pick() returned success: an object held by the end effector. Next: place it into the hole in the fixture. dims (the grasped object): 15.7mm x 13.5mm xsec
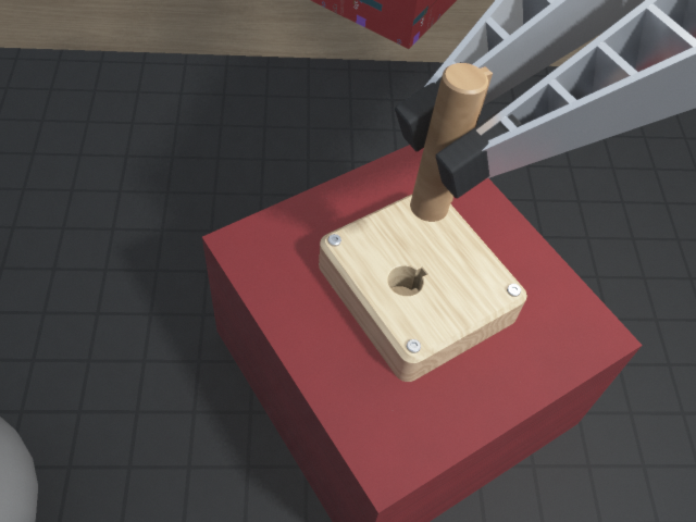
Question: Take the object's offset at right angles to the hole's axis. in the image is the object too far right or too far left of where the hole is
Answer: too far right

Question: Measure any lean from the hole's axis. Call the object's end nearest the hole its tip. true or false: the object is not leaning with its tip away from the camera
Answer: true

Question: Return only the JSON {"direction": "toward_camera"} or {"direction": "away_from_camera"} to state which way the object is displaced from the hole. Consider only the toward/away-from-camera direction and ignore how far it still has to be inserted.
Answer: {"direction": "away_from_camera"}

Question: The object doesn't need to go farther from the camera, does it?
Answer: No, it doesn't.
